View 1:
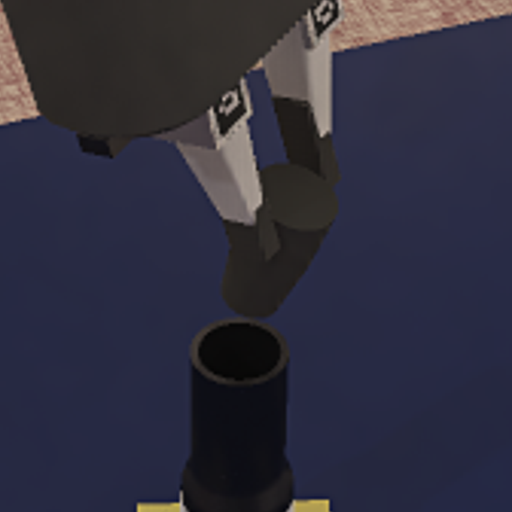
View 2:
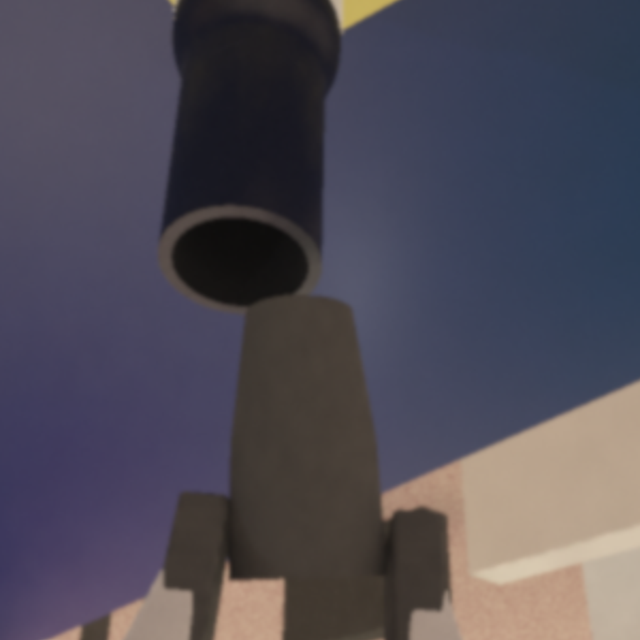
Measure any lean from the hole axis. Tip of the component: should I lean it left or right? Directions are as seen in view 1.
Right.

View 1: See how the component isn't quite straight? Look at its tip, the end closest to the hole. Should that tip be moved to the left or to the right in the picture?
Right

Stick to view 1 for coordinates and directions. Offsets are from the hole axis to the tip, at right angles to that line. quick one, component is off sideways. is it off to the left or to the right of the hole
to the right

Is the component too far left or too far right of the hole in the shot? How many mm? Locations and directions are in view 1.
Right, 3 mm

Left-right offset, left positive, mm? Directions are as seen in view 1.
-3 mm

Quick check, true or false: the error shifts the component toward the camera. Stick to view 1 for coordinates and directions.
False

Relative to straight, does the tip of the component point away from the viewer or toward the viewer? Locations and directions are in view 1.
away

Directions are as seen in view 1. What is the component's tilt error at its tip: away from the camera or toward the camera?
The tip is off by 6° away from the camera.

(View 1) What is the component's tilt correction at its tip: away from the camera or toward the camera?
The tip needs 6° toward the camera.
